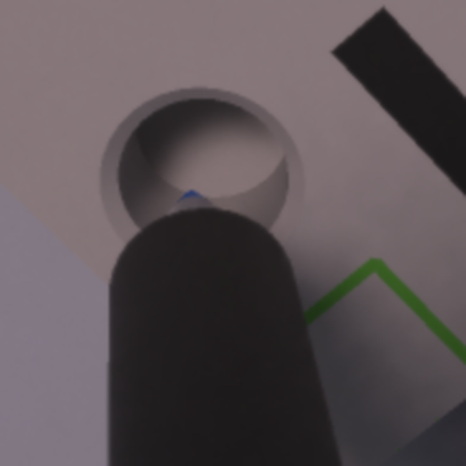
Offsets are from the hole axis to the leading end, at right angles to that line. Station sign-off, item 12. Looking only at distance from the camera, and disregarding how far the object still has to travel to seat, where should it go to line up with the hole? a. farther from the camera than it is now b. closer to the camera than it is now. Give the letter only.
a
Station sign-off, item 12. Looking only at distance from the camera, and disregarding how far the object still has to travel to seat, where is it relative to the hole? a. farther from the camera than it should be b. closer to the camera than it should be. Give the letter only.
b
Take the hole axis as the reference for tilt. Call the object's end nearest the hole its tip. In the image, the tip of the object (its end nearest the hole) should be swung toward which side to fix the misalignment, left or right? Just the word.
right
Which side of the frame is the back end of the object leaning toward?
Right
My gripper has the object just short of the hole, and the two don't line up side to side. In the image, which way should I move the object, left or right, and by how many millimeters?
Right, 0.9 mm
